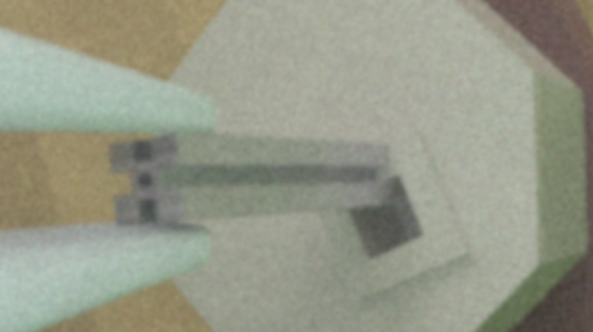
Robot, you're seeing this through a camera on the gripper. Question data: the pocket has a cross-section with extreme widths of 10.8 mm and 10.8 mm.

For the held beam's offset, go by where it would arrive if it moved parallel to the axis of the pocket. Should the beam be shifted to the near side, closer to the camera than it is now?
Yes
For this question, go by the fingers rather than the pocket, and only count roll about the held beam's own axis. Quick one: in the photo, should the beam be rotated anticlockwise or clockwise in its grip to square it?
It should be rotated clockwise in its grip.
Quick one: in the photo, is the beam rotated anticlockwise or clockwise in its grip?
It's rotated anticlockwise in its grip.
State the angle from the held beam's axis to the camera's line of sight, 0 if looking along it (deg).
25
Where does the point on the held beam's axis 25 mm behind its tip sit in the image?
(291, 177)
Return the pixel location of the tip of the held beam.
(364, 176)
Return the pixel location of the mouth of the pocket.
(384, 217)
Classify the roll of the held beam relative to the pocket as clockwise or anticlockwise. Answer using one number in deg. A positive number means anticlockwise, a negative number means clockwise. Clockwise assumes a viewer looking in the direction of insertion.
-19
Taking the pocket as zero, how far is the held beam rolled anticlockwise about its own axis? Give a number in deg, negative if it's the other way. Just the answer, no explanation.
-19
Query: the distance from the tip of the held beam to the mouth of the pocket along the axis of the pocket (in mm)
0.2
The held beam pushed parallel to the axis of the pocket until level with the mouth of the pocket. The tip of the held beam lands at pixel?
(364, 176)
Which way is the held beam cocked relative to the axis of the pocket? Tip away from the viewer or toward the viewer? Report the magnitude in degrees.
0°
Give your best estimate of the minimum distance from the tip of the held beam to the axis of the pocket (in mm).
7.7
